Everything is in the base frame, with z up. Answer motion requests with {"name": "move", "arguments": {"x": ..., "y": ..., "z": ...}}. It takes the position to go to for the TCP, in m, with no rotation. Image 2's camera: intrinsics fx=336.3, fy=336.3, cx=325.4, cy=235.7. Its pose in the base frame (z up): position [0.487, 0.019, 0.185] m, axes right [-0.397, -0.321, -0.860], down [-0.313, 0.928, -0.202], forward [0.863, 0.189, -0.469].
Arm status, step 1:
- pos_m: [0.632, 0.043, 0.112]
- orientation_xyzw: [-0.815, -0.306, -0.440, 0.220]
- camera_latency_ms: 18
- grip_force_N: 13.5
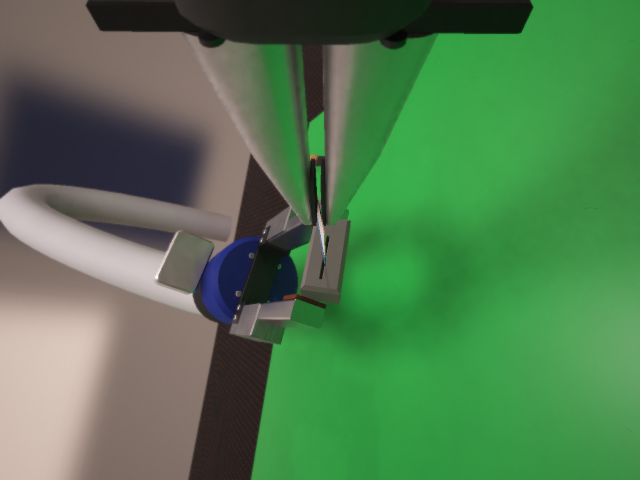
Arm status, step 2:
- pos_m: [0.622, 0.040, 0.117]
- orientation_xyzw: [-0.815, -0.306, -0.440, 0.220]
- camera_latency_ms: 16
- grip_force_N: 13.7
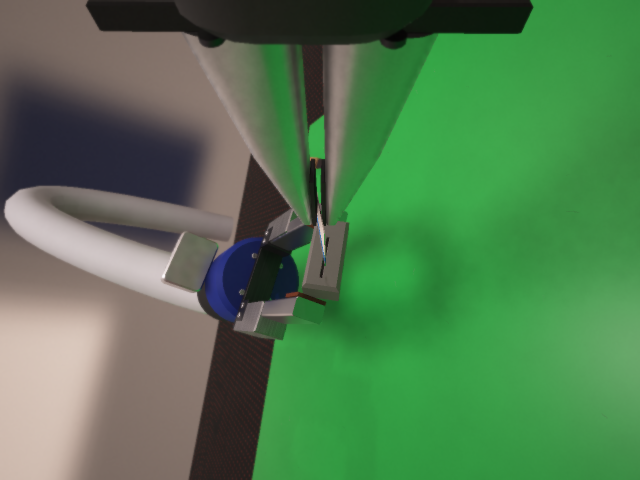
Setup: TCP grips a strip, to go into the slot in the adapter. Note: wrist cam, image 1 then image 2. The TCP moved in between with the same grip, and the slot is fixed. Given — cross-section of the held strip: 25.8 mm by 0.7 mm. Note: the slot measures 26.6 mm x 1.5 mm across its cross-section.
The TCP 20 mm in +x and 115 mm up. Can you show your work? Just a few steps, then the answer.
Now at [0.622, 0.040, 0.117]
Move by [0.020, 0.000, 0.115]
x: 0.622 + 0.020 = 0.642
y: 0.040 + 0.000 = 0.040
z: 0.117 + 0.115 = 0.232
Final answer: {"name": "move", "arguments": {"x": 0.642, "y": 0.040, "z": 0.232}}
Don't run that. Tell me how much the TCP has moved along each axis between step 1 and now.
[-0.010, -0.003, 0.005]
